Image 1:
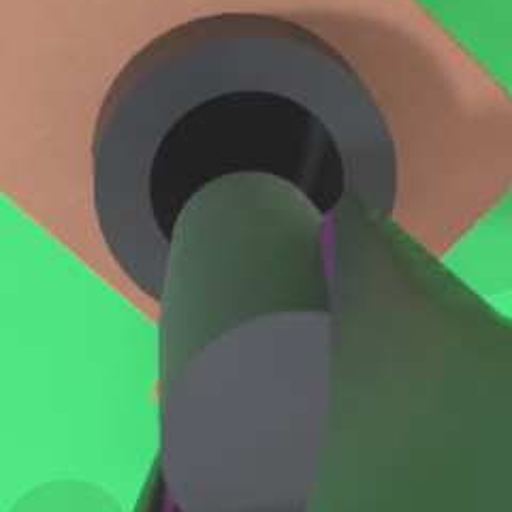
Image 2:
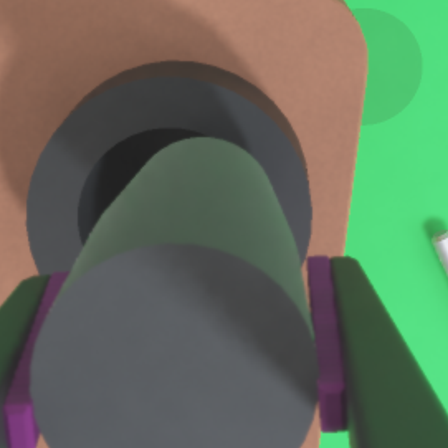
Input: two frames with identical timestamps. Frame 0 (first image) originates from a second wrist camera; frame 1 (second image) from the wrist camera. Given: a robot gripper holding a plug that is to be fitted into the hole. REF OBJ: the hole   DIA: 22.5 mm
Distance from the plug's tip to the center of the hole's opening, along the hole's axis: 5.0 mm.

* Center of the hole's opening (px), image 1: (247, 184)
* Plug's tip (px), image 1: (247, 243)
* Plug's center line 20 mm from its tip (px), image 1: (265, 315)
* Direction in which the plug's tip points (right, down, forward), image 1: [-0.08, -0.25, 0.96]
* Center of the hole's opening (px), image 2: (169, 217)
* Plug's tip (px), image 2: (202, 207)
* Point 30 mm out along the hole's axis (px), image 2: (144, 309)
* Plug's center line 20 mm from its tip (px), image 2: (193, 267)
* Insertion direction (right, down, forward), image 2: [-0.03, -0.10, 0.99]
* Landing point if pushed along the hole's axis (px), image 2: (204, 195)
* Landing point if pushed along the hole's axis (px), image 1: (242, 227)

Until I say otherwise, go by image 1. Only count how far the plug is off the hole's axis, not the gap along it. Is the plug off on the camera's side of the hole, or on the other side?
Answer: the other side

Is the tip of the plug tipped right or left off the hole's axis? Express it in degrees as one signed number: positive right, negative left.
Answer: 1

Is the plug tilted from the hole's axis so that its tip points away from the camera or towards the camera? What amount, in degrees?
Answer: 1° away

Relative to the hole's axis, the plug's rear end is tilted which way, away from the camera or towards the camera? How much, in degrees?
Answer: 1° towards
